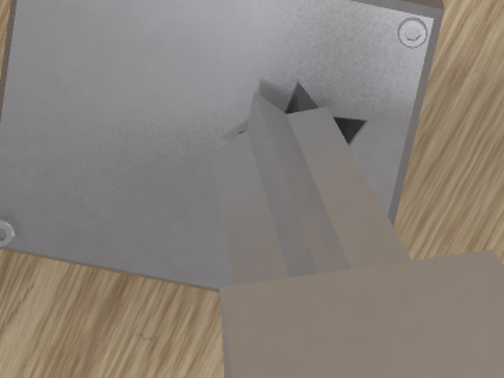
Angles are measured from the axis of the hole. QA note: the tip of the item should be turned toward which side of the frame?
Right
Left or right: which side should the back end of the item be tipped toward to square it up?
Left
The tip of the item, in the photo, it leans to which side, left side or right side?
left
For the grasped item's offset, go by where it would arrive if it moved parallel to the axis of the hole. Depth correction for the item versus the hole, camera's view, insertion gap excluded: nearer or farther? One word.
farther
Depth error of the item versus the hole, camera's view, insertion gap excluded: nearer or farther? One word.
nearer
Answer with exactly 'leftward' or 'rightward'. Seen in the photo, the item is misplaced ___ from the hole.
leftward
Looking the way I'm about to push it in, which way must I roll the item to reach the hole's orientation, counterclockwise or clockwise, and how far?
Clockwise, 12.6°.
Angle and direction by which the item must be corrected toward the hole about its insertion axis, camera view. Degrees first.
12.6° clockwise
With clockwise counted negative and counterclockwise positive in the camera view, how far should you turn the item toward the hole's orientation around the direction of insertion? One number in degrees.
-12.6°
